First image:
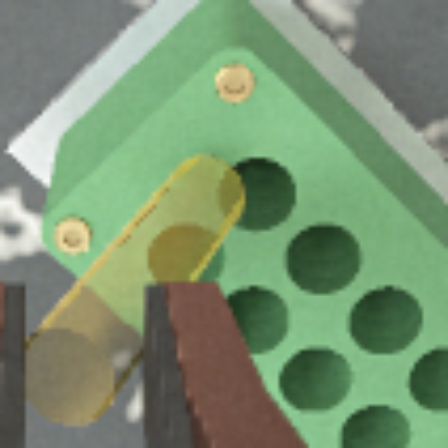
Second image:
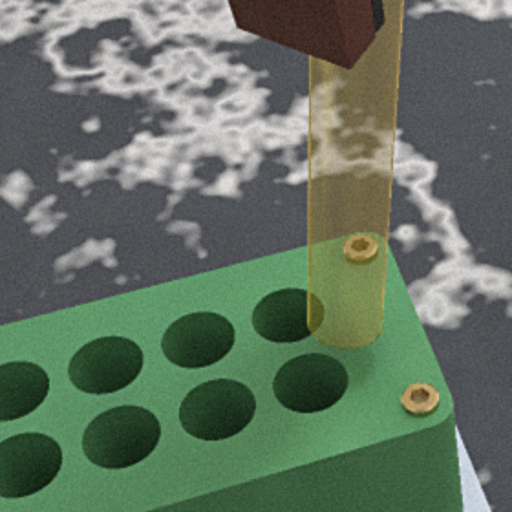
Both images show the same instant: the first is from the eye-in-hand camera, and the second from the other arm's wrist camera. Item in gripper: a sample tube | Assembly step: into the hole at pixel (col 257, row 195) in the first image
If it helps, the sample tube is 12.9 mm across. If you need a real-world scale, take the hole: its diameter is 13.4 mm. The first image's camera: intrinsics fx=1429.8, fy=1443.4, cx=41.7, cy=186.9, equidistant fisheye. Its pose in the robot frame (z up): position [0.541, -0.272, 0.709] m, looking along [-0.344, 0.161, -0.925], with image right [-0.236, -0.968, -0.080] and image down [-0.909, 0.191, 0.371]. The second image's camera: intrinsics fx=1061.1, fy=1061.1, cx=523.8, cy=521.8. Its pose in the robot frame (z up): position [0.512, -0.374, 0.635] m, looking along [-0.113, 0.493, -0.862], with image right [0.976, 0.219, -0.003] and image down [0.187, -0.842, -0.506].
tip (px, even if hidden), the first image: [208, 191]
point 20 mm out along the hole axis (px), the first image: [264, 243]
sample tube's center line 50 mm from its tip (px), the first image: [114, 313]
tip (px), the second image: [344, 329]
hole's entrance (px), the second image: [310, 382]
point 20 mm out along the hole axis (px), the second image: [288, 305]
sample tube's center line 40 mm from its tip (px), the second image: [352, 109]
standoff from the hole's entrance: 6.8 mm
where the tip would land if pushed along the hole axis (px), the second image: [350, 354]
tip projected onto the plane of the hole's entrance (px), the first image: [207, 176]

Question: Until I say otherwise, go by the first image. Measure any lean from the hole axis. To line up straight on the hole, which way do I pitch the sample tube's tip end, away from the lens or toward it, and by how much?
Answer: Toward the lens, 5°

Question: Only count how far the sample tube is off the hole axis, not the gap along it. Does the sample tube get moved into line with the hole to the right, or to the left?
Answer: right

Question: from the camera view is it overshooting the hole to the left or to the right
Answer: to the left

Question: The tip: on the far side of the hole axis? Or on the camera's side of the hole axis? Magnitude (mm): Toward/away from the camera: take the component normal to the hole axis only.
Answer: camera's side, 4.4 mm

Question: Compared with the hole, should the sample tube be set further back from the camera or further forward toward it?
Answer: Further back

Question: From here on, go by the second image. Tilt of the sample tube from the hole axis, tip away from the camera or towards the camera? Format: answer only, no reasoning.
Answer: towards

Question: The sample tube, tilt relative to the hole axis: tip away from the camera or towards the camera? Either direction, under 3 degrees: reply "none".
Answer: towards
